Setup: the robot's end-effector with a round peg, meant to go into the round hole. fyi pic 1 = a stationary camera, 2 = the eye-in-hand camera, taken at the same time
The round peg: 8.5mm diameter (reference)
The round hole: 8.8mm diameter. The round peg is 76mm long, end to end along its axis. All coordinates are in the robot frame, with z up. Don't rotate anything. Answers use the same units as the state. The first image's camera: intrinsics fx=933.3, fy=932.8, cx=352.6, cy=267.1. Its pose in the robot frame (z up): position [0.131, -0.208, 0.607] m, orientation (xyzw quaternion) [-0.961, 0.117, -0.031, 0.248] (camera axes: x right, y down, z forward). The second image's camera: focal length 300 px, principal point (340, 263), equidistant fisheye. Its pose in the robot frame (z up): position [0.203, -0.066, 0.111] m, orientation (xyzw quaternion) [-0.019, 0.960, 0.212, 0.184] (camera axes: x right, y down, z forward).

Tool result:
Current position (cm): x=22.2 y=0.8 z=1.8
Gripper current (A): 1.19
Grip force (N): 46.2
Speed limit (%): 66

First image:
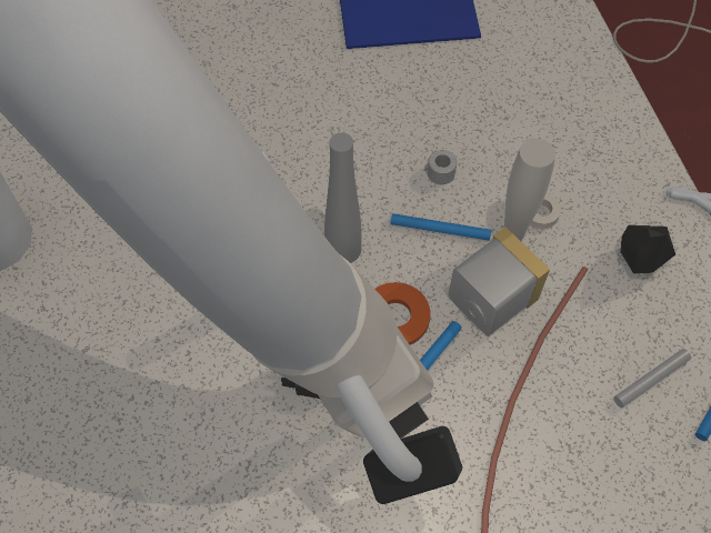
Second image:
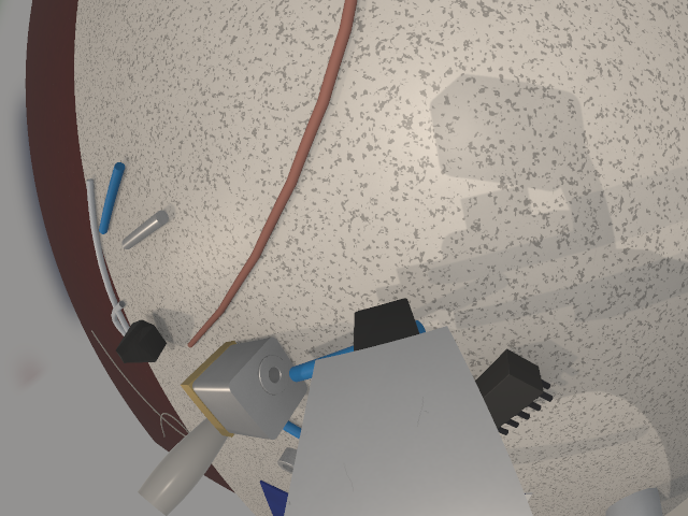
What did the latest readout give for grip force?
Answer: 46.2 N
